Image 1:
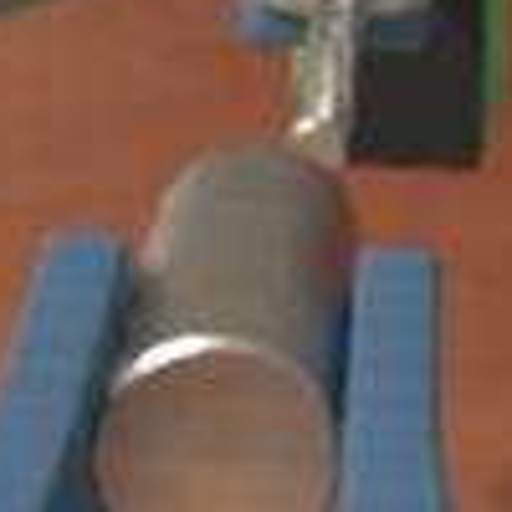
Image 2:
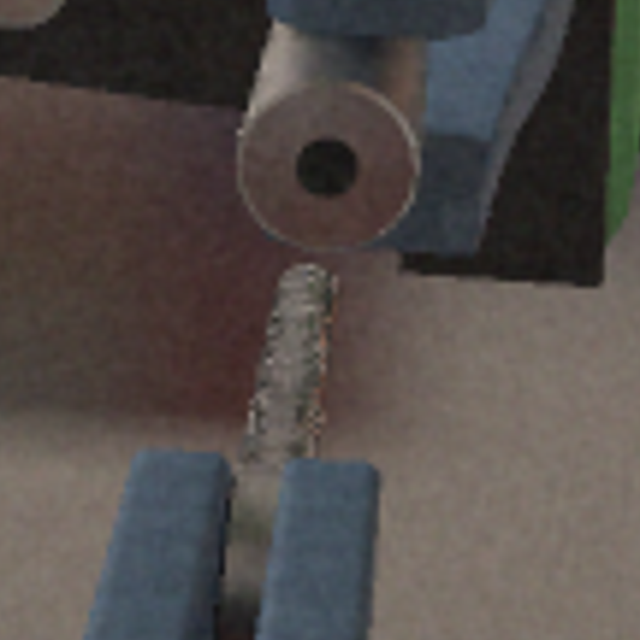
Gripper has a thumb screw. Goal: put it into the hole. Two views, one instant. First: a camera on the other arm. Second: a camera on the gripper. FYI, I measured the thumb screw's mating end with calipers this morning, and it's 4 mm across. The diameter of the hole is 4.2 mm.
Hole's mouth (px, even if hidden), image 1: (258, 238)
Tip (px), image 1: (316, 149)
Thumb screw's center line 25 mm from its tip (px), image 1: (334, 25)
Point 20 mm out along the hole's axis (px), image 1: (282, 114)
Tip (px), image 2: (308, 293)
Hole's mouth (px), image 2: (327, 168)
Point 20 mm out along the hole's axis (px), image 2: (303, 295)
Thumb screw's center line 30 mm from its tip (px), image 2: (261, 549)
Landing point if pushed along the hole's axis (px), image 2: (323, 206)
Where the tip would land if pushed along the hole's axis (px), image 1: (304, 237)

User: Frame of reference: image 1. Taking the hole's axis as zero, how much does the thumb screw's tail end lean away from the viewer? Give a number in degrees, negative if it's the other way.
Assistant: 0

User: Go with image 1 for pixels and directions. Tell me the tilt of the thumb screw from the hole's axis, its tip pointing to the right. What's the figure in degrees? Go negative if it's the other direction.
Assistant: 0

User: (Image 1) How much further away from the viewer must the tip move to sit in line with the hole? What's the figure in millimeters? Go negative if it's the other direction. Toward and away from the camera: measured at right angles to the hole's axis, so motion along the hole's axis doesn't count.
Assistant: +0.5
